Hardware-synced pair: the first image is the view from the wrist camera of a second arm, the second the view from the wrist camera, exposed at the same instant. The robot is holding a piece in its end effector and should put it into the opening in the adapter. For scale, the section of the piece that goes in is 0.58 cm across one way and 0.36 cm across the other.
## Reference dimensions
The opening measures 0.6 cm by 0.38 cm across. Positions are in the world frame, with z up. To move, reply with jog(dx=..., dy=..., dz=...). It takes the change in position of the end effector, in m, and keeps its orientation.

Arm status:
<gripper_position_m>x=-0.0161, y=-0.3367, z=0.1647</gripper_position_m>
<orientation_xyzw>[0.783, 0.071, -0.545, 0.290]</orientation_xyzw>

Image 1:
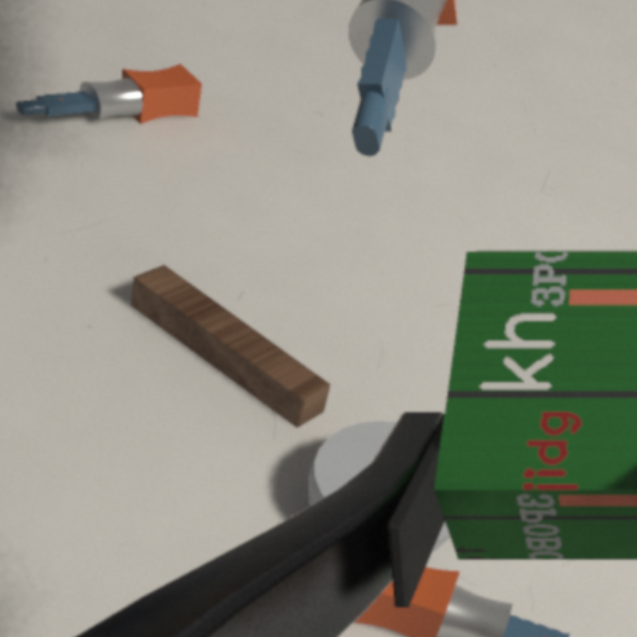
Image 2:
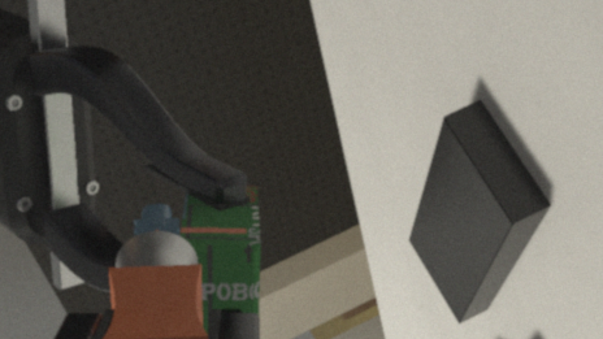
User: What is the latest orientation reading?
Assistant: [0.783, 0.071, -0.545, 0.290]
